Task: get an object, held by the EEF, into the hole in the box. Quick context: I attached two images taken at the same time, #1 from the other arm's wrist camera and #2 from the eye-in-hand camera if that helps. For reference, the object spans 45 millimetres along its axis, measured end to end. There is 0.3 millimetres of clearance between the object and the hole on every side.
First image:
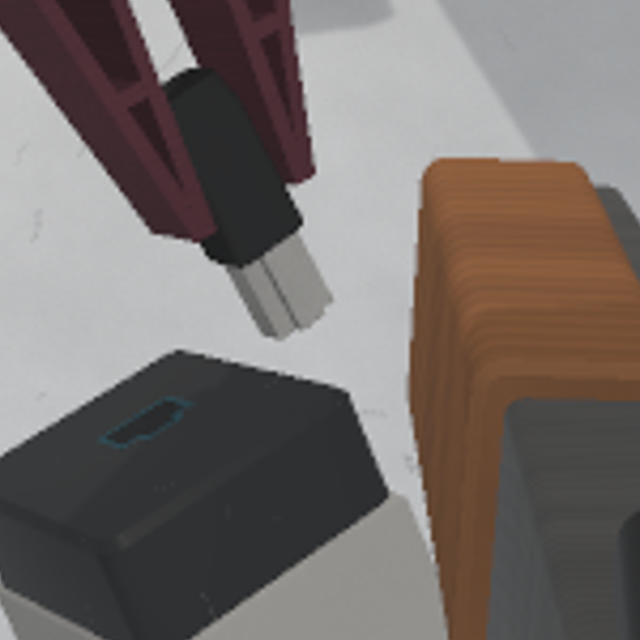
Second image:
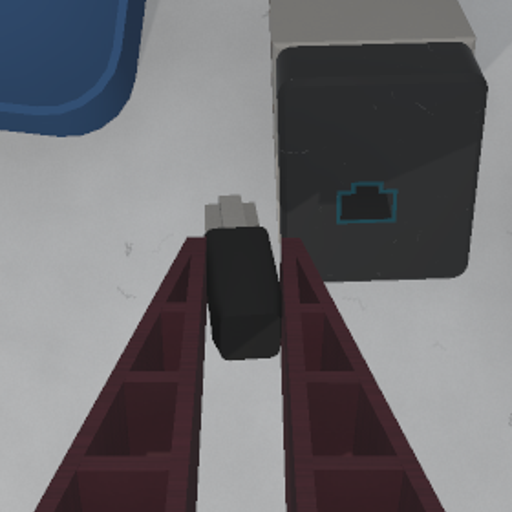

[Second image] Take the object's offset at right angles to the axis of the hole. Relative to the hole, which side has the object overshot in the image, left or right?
Left
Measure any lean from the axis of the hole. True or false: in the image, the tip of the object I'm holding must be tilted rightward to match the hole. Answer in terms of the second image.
True
